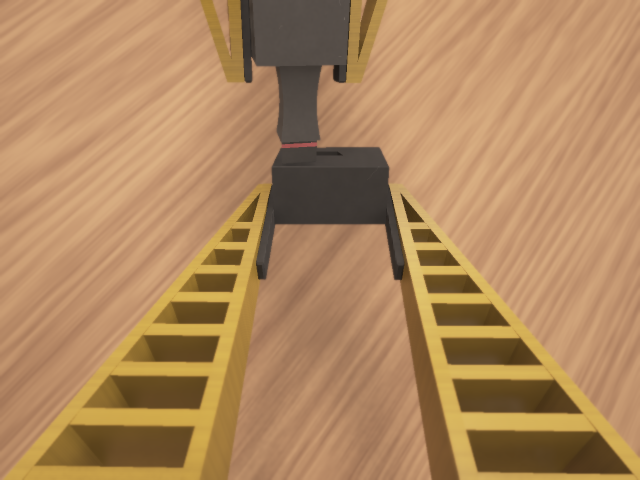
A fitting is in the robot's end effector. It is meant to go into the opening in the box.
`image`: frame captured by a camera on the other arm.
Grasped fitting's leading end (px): [298, 160]
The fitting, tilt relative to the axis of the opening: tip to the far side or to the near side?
Far side
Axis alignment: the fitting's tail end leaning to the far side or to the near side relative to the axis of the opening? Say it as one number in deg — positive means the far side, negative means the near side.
-8
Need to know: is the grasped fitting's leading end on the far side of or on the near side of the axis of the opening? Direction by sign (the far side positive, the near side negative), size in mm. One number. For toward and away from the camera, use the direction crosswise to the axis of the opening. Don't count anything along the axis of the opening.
-8.9
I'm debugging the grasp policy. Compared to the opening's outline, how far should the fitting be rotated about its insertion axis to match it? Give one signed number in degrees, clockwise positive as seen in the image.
14°
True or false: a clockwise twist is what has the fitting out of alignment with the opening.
False
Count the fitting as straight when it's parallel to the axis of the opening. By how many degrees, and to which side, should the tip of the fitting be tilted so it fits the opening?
2° to the right
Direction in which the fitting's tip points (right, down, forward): [-0.02, 0.84, 0.54]
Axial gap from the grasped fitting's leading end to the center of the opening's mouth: 0.5 mm
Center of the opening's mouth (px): [325, 153]
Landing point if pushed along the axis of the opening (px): [298, 162]
